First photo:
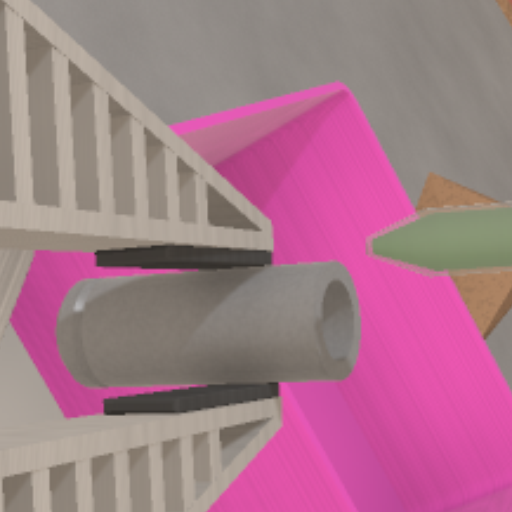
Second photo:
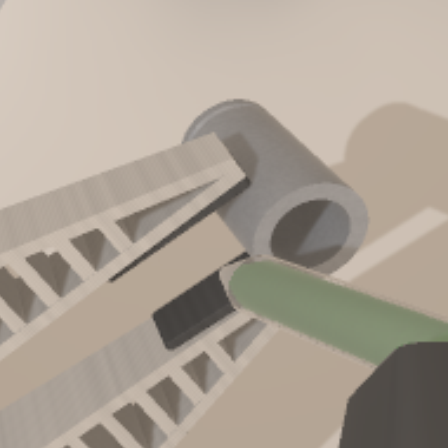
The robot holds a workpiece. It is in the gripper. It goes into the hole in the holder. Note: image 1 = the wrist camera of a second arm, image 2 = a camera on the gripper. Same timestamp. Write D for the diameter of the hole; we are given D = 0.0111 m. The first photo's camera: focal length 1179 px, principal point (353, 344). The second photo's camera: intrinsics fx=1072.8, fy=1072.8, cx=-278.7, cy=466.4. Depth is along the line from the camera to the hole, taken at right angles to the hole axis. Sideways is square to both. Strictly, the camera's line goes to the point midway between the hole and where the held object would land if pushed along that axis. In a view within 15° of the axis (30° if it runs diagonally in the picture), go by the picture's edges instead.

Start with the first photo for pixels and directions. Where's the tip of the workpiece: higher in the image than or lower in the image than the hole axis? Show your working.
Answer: Tip at (366, 247), hole at (338, 320)
Gap along the axis ≈ 9.0 mm
Pushed straight in, it lands at (298, 252)
Its miss has a component of 70.7 px toward the top of the picture
Scale that way ≈ 7.78 px/mm
Offset = 70.7 / 7.78 = 9.1 mm
Answer: higher

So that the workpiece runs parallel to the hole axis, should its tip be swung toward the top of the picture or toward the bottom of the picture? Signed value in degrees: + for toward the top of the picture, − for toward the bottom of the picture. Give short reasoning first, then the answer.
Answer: Tip at (366, 247)
10 mm back along its center line: (448, 241)
If it were straight, that would be at (444, 241)
The difference has a component of 0.6 px toward the top of the picture
At about 8.42 px/mm, that's 0.6 / 8.42 = 0.1 mm
Its rear end leans asin(0.1 / 10) = 1° that way, so its tip points toward the bottom of the picture
Answer: 1

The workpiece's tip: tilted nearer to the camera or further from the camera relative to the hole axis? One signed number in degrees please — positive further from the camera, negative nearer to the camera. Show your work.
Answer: If it were straight, the workpiece would be seen about 69° from end-on
It's seen about 86° from end-on
Its rear end leans 86 - 69 = 17° further from the camera, so its tip points nearer to the camera
Answer: -17

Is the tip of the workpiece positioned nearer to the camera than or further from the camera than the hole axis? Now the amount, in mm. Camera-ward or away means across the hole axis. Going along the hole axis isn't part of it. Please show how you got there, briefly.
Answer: The first photo: tip at (366, 247), hole at (338, 320)
The second photo: tip at (226, 272), hole at (310, 234)
Let g be the gap along the axis, d the offset away from the first photo's camera, and s the offset downward in the first photo
s ≈ -9.1 mm
In the first photo it looks 3.8 mm out along the axis: 0.92 g + 0.39 d + 0.01 s = 3.8
In the second photo it looks -11.0 mm across the axis (right is positive): 1.0 d - 0.04 s = -11.0
Solving: g = 9.0 mm, d = -11.4 mm
Answer: 11.4 mm nearer

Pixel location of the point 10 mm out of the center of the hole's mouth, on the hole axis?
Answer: (409, 317)

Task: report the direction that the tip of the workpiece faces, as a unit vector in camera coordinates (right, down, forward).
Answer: [-0.99, 0.07, 0.08]

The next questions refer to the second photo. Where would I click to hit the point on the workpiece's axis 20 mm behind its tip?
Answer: (314, 307)

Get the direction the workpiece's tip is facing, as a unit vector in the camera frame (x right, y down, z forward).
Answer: [-0.13, -0.38, 0.91]

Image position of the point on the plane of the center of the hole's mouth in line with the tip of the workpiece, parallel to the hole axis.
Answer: (207, 246)

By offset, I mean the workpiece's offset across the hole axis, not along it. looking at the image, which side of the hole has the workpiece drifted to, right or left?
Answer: left
